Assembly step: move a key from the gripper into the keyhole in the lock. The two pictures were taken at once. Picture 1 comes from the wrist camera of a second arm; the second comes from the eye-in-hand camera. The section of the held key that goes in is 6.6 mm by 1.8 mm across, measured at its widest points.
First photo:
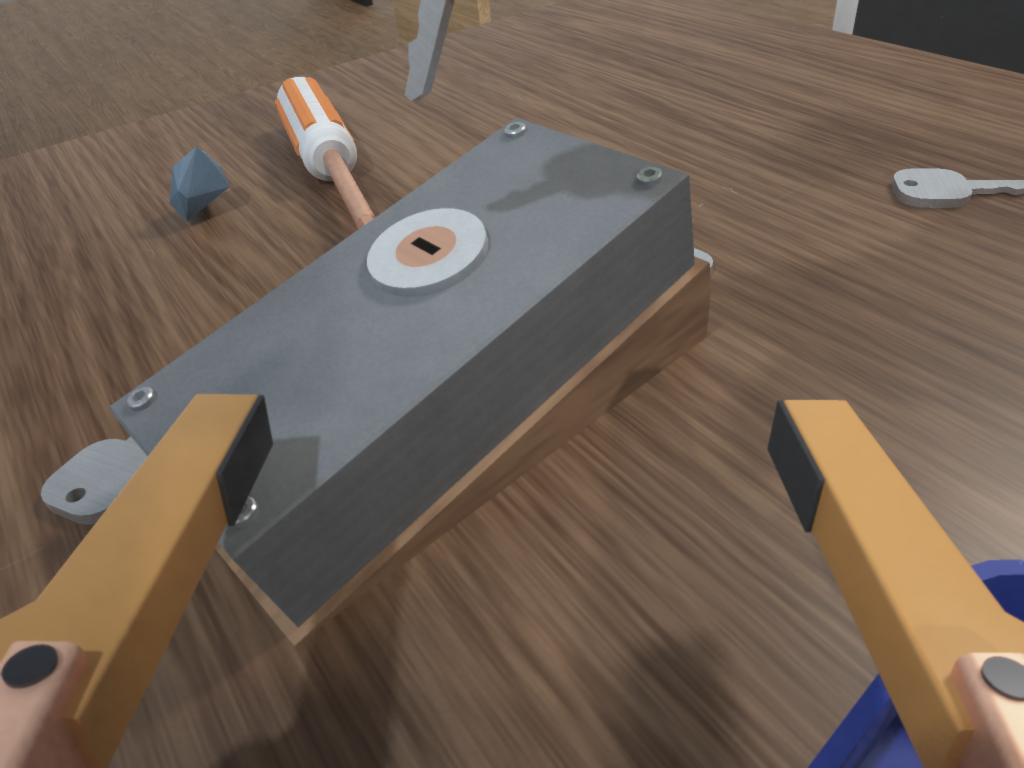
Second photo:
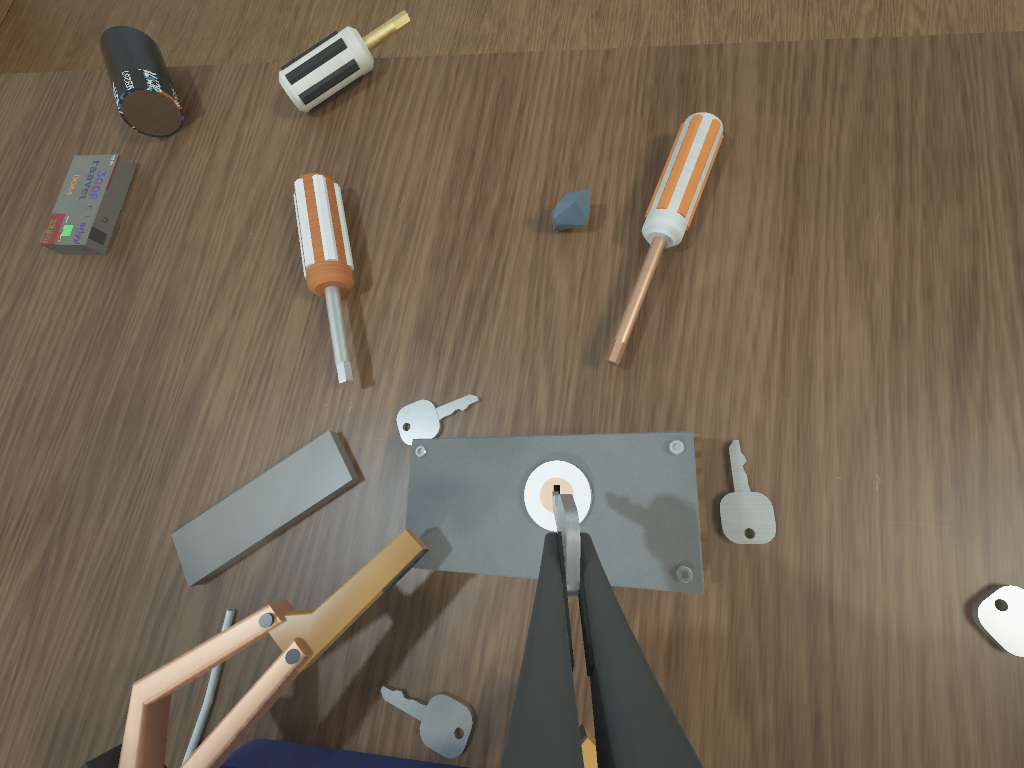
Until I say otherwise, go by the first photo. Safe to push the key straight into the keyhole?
Not yet. Tilt the key's back end 29 deg left and 10 deg away from the camera, pivoting on its tip. Turn it 3 deg counterclockwise, as seen from its back end. Move the key 6.9 mm left and 3.4 mm towards the camera. Then push it straight in.
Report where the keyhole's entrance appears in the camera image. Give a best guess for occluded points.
(425, 246)
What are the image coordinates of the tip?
(411, 97)
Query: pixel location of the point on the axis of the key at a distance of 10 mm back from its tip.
(424, 44)
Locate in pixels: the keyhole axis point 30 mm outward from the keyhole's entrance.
(373, 108)
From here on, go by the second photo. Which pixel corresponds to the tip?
(555, 494)
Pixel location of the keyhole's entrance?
(556, 495)
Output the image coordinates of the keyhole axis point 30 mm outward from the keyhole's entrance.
(528, 492)
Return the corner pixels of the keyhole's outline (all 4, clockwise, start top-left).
(553, 484), (560, 485), (560, 506), (553, 505)
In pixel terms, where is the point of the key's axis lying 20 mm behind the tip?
(562, 523)
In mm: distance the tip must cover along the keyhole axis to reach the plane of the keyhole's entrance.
28.1 mm
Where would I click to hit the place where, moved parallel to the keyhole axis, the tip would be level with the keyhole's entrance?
(577, 496)
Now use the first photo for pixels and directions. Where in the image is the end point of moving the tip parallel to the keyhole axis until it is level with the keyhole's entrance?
(454, 225)
